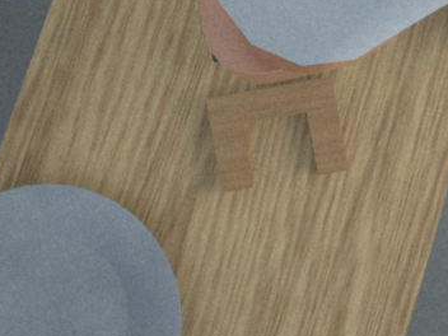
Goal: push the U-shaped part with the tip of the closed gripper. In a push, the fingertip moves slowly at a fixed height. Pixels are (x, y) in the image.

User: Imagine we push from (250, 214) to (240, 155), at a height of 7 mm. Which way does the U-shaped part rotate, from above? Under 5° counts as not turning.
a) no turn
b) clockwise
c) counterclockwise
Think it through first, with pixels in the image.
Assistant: In the image, it goes mostly up.
The center of mass is at (275, 125).
The push's line passes left of the center of mass.
Pushing up, left of the center of mass, turns it clockwise.
Answer: b
